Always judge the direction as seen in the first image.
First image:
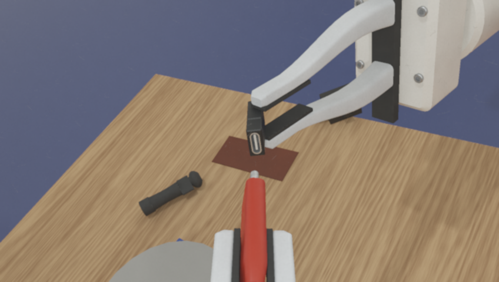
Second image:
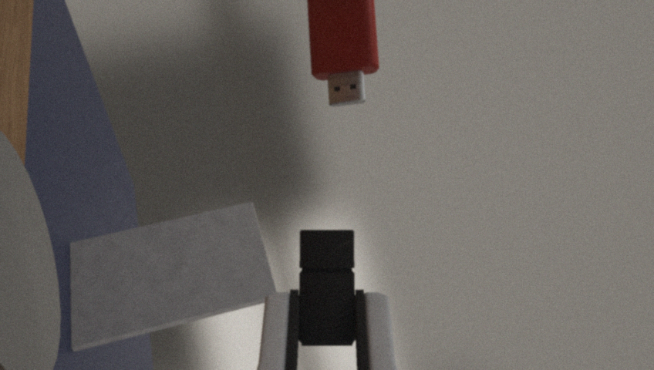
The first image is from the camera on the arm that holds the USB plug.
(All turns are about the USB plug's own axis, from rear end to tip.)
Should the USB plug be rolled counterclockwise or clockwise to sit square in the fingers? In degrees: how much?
Counterclockwise, 7 degrees
